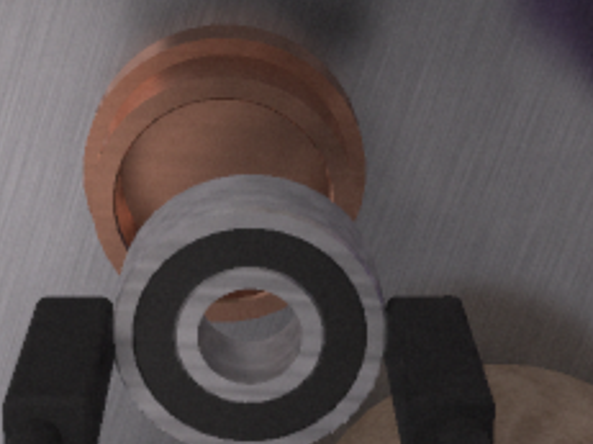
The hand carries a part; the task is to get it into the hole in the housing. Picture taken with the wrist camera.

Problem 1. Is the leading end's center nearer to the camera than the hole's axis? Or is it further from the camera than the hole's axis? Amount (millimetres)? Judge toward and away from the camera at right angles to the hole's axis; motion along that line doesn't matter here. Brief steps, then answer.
Leading end at (249, 296), hole at (223, 202)
Gap along the axis ≈ 27.3 mm
Pushed straight in, it lands at (250, 180)
Its miss has a component of 22.8 px nearer to the camera
Scale that way ≈ 8.27 px/mm
Offset = 22.8 / 8.27 = 2.8 mm
Answer: nearer, 2.8 mm
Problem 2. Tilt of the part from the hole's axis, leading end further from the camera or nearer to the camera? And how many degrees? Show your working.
Leading end at (249, 296)
10 mm back along its center line: (249, 353)
If it were straight, that would be at (249, 353)
The difference has a component of 0.0 px nearer to the camera
At about 10.68 px/mm, that's 0.0 / 10.68 = 0.0 mm
Its tail end leans asin(0.0 / 10) = 0° that way
Answer: 0°
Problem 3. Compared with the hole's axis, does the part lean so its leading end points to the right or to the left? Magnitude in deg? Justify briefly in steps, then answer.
Leading end at (249, 296)
10 mm back along its center line: (249, 353)
If it were straight, that would be at (249, 353)
The difference has a component of 0.0 px to the right
At about 11.79 px/mm, that's 0.0 / 11.79 = 0.0 mm
Its tail end leans asin(0.0 / 10) = 0° that way
Answer: 0°
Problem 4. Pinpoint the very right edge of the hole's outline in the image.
(330, 204)
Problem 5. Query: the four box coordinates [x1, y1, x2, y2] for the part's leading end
[119, 174, 379, 412]
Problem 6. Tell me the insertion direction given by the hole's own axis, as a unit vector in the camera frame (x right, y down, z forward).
[-0.02, -0.22, 0.97]
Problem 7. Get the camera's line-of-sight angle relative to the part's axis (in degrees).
28°
